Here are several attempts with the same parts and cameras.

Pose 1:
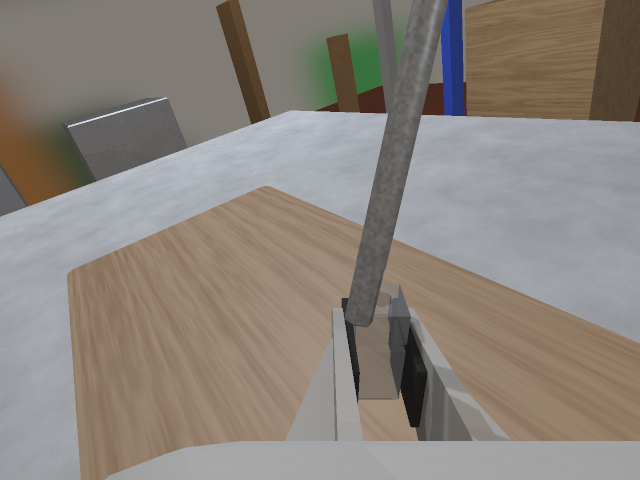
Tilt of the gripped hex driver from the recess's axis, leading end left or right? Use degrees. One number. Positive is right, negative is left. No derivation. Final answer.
-8

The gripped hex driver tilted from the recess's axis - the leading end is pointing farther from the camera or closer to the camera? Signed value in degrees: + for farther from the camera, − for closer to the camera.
-18

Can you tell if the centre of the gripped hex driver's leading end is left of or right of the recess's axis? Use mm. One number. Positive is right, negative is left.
-4

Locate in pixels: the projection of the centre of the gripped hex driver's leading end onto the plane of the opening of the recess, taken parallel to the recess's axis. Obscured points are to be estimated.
(357, 331)

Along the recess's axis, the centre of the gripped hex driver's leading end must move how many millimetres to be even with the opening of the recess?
2 mm

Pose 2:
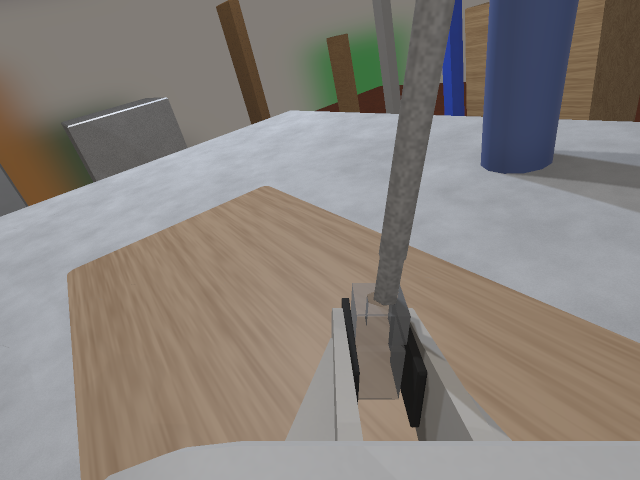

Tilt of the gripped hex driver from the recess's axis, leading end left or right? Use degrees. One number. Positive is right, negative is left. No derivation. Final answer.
-3

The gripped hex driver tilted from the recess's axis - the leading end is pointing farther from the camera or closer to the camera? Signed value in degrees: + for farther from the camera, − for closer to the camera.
0

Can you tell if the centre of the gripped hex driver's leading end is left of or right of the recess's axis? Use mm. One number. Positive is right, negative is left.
1

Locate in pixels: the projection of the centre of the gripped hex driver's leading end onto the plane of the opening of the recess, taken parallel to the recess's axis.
(385, 300)

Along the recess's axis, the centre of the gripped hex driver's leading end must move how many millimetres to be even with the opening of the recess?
0 mm

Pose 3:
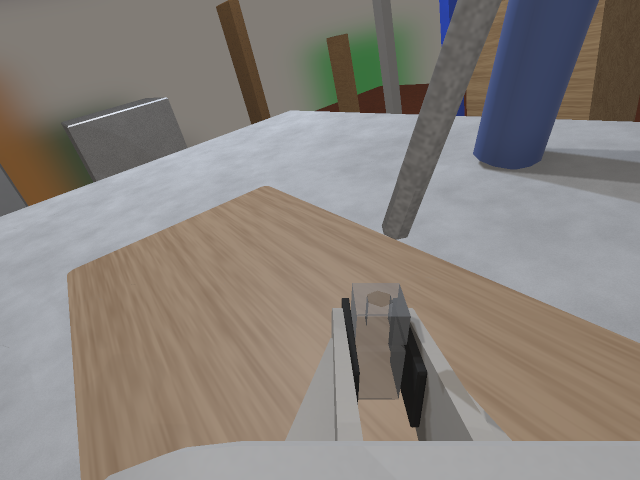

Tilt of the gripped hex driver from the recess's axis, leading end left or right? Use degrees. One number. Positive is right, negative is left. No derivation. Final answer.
-12

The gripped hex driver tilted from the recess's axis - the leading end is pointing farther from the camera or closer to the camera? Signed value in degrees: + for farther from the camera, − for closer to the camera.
6

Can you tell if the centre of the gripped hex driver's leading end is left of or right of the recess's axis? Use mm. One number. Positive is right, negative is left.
1

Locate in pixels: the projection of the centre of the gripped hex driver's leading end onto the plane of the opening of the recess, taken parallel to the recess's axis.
(386, 298)

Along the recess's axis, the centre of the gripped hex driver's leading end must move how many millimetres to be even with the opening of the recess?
15 mm

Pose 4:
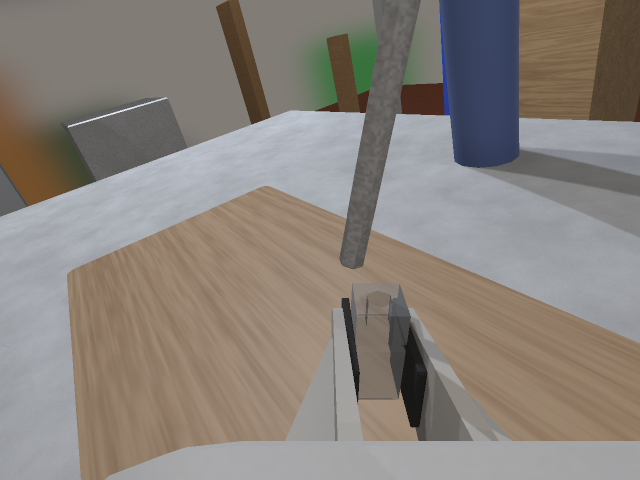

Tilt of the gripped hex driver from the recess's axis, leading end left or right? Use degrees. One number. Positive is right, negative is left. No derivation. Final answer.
-7

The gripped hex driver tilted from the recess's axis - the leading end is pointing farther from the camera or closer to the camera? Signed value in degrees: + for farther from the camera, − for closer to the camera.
-4

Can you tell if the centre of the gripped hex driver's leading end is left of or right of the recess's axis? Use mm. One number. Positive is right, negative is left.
-6

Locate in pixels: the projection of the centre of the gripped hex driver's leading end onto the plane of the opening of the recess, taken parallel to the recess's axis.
(349, 286)

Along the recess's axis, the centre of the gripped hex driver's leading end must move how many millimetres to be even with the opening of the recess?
6 mm

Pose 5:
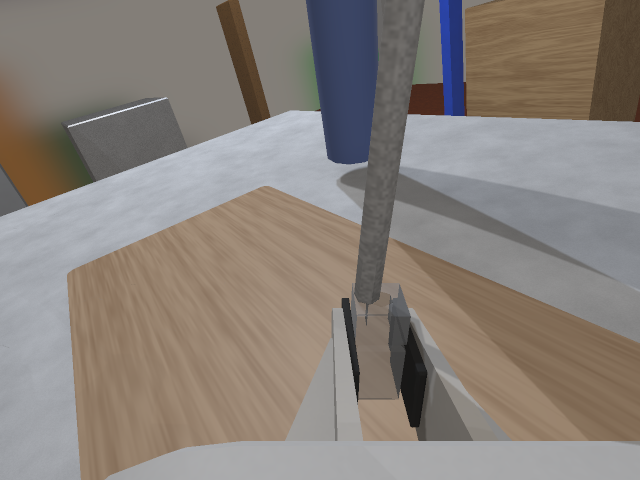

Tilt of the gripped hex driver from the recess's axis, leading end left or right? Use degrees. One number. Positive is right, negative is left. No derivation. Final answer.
-2

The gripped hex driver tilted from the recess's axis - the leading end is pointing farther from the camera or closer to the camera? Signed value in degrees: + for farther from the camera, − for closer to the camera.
3

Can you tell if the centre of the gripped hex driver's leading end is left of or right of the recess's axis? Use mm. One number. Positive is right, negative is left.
-3

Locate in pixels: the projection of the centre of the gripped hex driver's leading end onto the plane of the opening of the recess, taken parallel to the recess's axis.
(366, 298)

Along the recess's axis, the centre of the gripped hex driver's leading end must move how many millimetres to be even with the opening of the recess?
0 mm

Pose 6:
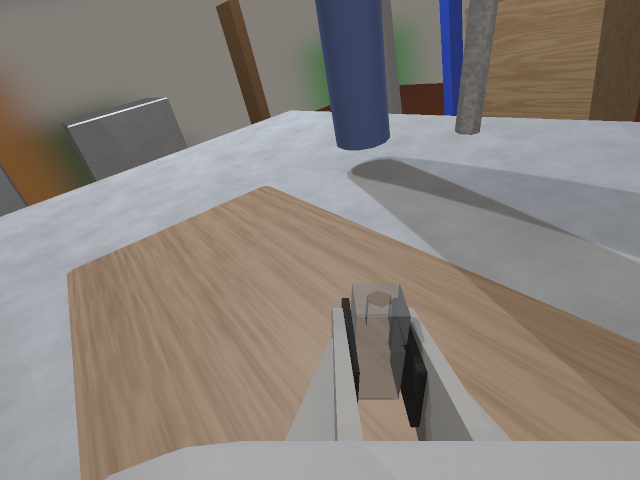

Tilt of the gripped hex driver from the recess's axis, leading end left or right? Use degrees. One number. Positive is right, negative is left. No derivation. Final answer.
3

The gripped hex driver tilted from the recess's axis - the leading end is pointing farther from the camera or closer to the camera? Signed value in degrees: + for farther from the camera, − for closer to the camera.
-1

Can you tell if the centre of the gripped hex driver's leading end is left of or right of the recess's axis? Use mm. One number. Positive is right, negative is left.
12

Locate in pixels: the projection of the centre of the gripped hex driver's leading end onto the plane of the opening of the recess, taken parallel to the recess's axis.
(446, 245)

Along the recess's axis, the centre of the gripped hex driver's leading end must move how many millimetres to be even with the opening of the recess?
28 mm

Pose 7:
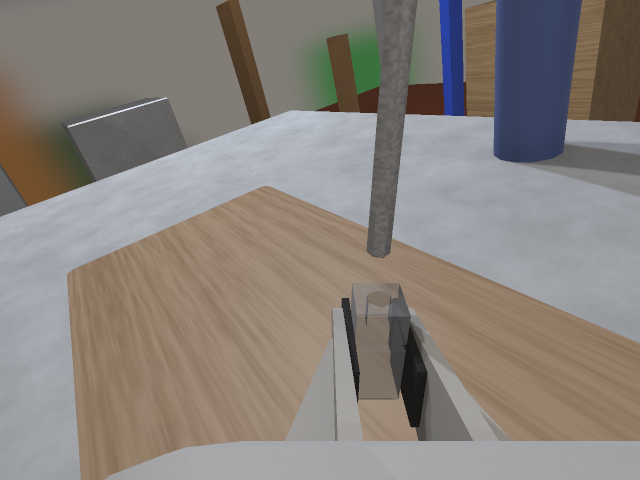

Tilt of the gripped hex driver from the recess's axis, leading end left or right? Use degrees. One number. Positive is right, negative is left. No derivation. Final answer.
0

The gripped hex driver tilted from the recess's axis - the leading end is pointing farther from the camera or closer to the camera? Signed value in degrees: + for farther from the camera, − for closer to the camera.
-4

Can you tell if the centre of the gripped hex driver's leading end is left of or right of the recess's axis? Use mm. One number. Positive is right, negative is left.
-1

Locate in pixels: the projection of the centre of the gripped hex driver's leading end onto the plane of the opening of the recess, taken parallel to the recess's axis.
(376, 272)

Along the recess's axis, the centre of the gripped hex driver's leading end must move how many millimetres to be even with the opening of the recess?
5 mm

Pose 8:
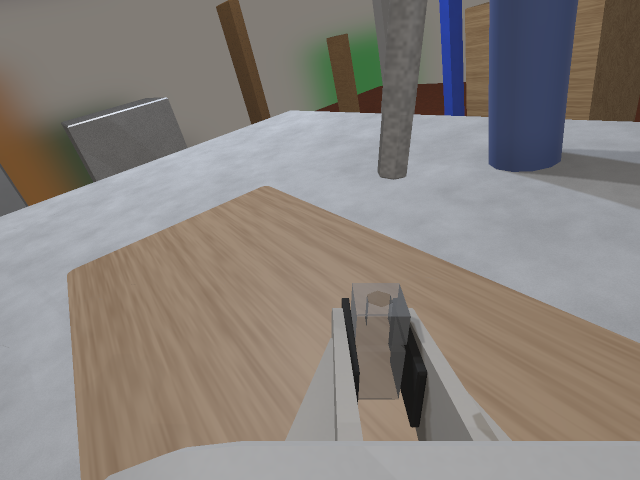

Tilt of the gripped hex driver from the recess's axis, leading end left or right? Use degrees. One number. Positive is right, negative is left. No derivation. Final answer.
0

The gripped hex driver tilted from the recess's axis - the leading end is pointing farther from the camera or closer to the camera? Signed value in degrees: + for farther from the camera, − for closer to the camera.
0

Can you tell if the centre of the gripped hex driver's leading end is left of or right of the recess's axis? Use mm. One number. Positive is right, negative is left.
0

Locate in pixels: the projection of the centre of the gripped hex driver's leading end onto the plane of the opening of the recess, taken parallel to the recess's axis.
(379, 298)

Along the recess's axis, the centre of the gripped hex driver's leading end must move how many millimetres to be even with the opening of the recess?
25 mm
